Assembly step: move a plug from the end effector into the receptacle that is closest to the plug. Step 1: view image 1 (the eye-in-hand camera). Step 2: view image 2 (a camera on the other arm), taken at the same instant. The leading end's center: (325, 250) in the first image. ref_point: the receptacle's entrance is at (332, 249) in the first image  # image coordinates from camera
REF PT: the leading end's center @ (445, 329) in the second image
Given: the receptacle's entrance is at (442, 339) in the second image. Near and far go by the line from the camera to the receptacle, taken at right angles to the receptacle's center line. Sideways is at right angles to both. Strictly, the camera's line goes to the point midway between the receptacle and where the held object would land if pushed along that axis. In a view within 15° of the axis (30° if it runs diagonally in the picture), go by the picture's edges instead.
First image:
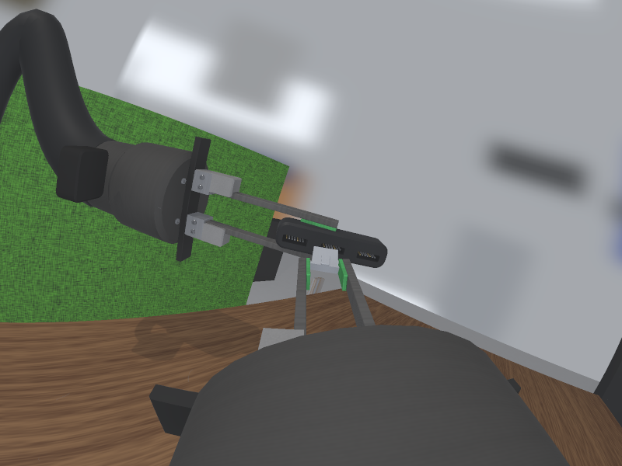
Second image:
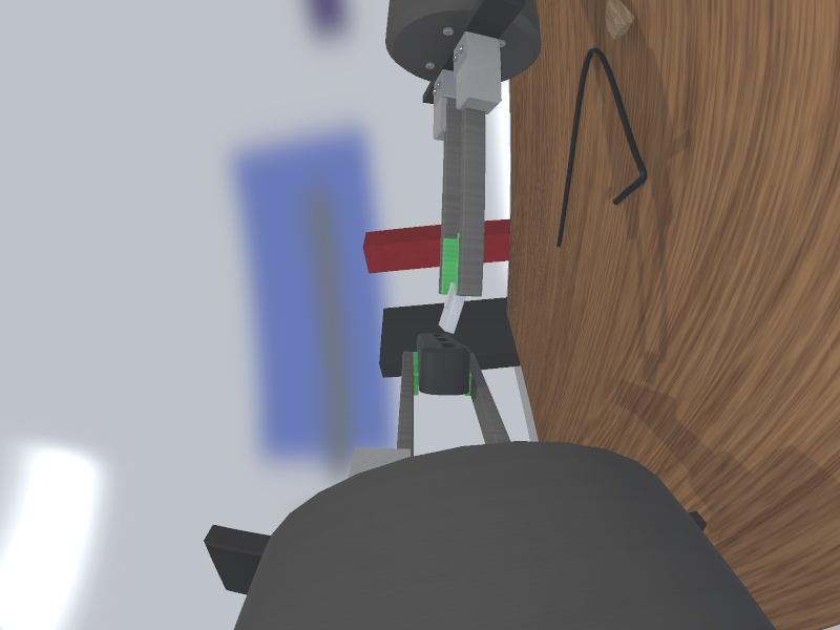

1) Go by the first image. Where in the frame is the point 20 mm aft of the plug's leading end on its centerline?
(324, 267)
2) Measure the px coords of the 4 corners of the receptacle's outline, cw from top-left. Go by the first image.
(321, 242), (345, 248), (343, 254), (319, 249)
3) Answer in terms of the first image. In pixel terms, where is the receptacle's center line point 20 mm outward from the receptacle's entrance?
(336, 258)
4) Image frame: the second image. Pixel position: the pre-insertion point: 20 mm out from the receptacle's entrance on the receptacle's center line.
(444, 297)
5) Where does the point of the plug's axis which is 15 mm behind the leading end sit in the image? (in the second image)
(455, 298)
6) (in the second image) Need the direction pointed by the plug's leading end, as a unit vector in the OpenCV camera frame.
[-0.30, 0.95, 0.08]
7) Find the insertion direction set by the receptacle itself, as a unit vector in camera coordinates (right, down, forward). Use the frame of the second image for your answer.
[-0.03, 1.00, 0.00]
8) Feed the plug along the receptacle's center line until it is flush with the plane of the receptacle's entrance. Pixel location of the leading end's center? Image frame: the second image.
(445, 340)
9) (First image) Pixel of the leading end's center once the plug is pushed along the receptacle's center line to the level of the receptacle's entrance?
(324, 248)
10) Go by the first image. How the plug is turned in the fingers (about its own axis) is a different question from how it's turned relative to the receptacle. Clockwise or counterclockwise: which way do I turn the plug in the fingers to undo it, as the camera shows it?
counterclockwise
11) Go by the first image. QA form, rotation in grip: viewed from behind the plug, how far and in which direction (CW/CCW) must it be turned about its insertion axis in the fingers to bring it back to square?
6° CCW
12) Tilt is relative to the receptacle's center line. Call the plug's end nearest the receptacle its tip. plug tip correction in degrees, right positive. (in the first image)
-13
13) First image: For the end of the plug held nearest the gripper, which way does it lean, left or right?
left
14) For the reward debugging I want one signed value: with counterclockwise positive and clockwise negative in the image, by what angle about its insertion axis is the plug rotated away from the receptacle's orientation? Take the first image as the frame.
6°
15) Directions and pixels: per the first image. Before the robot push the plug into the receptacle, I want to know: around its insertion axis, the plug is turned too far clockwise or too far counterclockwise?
Too far counterclockwise
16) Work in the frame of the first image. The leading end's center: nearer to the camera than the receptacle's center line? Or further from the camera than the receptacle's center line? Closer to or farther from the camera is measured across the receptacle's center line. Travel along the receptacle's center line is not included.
Nearer
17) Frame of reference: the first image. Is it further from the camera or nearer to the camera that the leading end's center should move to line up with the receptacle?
Further
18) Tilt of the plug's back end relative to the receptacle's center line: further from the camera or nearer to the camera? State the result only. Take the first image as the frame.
Further
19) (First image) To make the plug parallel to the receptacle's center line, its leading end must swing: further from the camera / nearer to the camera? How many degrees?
Further, 10°
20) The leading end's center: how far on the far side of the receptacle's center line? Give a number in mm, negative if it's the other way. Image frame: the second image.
-5.6
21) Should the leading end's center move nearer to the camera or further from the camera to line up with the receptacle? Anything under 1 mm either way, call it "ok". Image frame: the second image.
Further
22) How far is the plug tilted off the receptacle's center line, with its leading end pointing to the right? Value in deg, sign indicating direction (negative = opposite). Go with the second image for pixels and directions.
-16
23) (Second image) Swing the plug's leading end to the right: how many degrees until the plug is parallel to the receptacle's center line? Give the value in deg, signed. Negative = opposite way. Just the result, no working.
16
